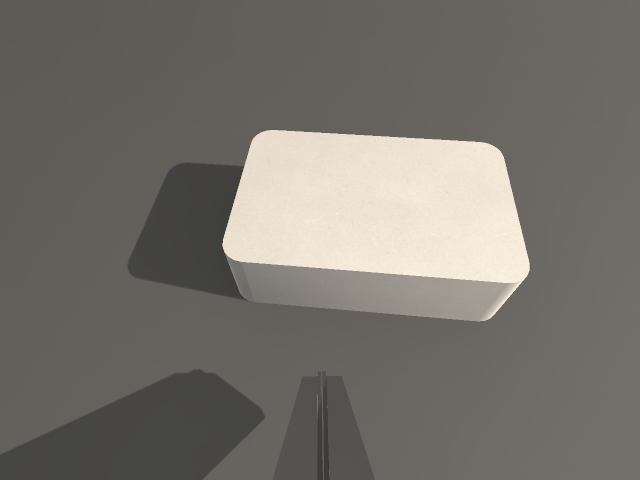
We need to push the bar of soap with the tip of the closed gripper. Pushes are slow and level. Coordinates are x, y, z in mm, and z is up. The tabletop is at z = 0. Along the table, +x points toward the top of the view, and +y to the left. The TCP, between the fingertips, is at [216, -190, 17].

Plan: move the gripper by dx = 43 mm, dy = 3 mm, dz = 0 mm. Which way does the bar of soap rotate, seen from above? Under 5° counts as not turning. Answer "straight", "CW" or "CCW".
CW

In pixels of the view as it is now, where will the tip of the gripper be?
[311, 240]

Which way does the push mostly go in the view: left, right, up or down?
up

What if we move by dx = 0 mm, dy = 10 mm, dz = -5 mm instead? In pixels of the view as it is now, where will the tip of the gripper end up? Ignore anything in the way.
[279, 400]

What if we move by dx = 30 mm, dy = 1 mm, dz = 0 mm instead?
[318, 280]

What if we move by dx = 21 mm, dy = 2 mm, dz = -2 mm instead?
[314, 313]

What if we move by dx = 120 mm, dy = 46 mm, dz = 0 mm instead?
[206, 82]
